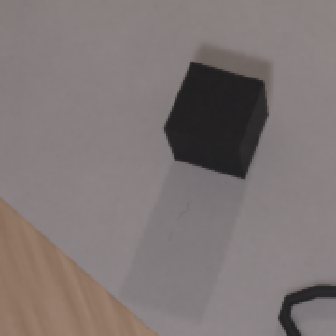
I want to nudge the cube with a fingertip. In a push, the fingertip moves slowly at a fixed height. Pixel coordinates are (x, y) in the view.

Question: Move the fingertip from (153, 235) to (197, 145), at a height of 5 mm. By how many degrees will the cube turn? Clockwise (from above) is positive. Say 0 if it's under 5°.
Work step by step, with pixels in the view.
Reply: In the view, it goes mostly up.
The center of mass is at (218, 121). Projected to the push's height, it's at (220, 132).
The push's line passes left of the center of mass.
Pushing up, left of the center of mass, turns it clockwise.
Answer: 20
